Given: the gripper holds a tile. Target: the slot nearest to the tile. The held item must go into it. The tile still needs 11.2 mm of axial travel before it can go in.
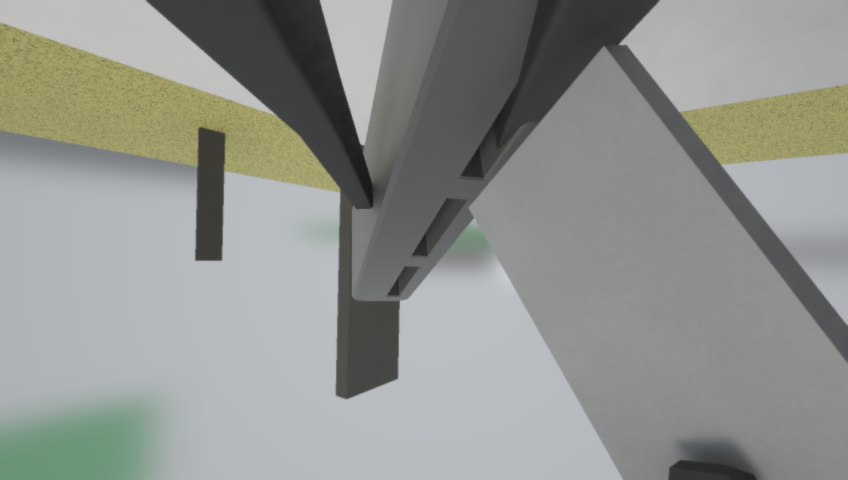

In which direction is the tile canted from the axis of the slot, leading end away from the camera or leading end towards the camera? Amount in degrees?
towards, 14°
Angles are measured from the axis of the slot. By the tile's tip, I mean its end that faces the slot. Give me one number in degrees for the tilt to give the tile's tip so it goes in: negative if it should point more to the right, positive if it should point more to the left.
-19°
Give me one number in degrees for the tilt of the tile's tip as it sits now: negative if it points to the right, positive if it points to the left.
+19°
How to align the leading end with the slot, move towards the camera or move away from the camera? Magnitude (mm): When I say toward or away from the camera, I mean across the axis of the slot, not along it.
away, 5 mm
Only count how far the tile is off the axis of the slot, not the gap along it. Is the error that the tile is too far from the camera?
No
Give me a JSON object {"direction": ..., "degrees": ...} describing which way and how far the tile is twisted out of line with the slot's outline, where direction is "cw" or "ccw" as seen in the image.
{"direction": "cw", "degrees": 5}
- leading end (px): [528, 144]
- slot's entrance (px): [511, 120]
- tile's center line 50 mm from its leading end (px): [676, 374]
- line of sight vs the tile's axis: 70°
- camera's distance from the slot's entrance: 9.4 cm
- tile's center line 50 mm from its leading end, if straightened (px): [583, 408]
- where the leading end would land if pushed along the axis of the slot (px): [519, 102]
